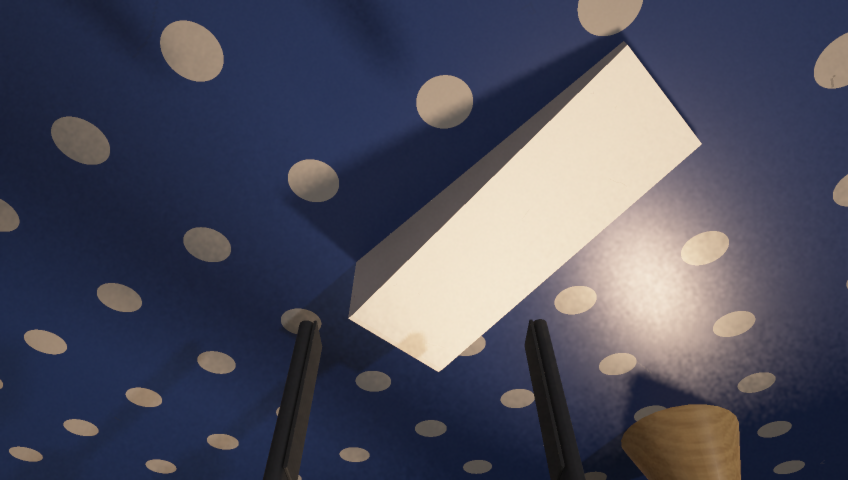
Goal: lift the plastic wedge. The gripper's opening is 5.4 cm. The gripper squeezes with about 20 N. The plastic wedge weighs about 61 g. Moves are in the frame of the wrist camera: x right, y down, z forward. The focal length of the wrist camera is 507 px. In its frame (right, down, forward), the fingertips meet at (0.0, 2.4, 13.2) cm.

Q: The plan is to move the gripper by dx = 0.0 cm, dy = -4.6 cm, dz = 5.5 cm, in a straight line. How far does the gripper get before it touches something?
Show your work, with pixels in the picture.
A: Path of the gripper's tip: (423, 333) to (422, 181)
Height above the table: 4.9 cm to -2.2 cm
After 3.3 cm, a finger hits the plastic wedge at (508, 262).
Answer: About 3.3 cm

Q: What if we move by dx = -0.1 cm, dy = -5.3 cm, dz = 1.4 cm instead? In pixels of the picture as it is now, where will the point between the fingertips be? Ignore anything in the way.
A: (420, 141)

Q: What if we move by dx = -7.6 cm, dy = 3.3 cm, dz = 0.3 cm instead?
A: (140, 454)

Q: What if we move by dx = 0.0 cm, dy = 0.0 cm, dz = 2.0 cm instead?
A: (423, 321)
